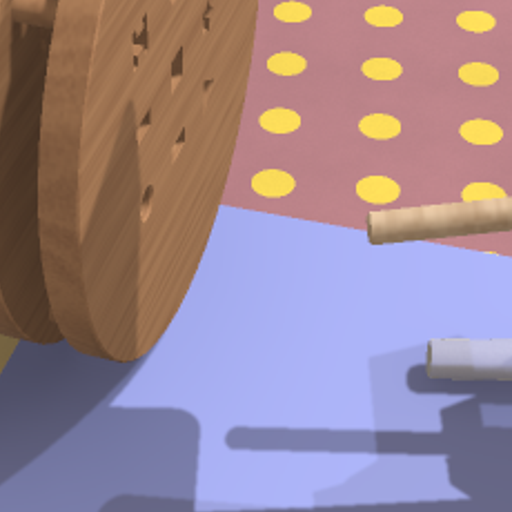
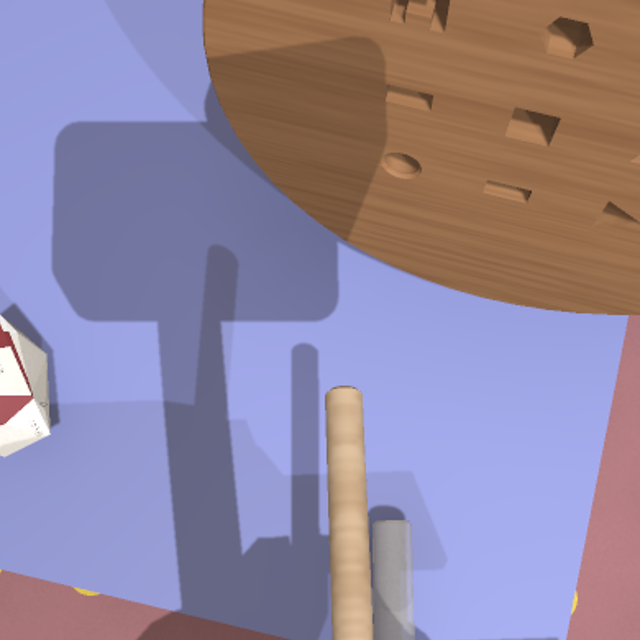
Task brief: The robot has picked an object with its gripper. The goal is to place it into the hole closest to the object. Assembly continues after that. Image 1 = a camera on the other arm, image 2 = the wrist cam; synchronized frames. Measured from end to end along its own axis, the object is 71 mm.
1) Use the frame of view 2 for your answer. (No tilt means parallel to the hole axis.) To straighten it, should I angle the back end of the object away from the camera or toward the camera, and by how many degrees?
Away from the camera, 10 degrees
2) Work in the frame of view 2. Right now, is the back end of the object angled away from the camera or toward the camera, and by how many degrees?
Toward the camera, 10 degrees
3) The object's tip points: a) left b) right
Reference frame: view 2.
a
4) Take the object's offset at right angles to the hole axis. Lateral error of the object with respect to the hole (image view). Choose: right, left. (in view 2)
Right
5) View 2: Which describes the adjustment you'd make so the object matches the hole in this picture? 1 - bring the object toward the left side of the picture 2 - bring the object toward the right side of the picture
1
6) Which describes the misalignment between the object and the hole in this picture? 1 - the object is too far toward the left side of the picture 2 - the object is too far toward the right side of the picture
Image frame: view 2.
2
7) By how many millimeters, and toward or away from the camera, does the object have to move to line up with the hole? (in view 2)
4 mm away from the camera.
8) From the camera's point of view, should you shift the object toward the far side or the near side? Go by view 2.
The far side
